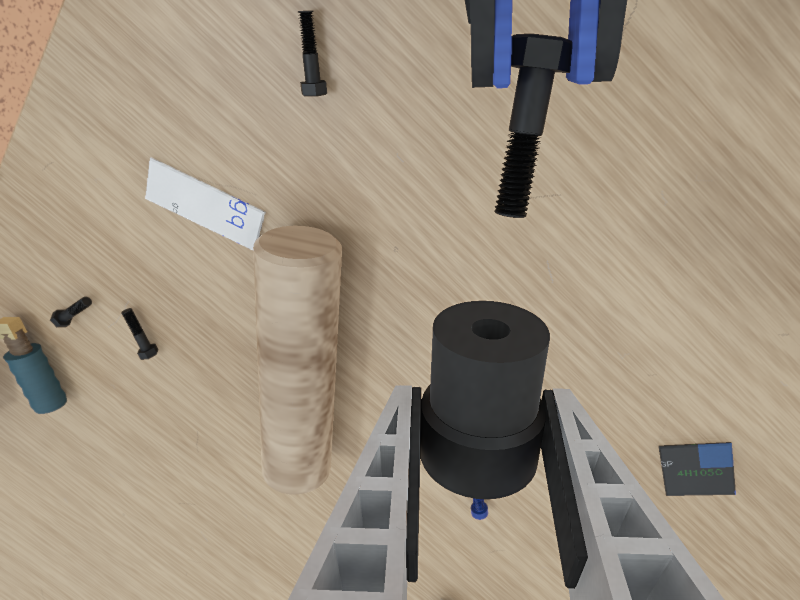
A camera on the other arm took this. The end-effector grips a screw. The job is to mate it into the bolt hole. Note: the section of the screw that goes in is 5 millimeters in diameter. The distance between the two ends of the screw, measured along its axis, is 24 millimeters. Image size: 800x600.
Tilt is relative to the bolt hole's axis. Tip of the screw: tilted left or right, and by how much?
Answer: Left by 4°
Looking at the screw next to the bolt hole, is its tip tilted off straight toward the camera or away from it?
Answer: Its tip is tilted off toward the camera.
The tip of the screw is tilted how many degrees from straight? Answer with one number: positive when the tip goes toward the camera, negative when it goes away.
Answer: +10°
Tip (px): (510, 214)
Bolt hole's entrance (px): (490, 328)
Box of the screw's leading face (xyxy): [494, 210, 526, 218]
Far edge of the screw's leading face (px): (510, 211)
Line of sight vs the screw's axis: 80°
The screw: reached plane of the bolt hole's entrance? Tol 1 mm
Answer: No
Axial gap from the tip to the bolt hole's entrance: 0.0206 m
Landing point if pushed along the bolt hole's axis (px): (497, 330)
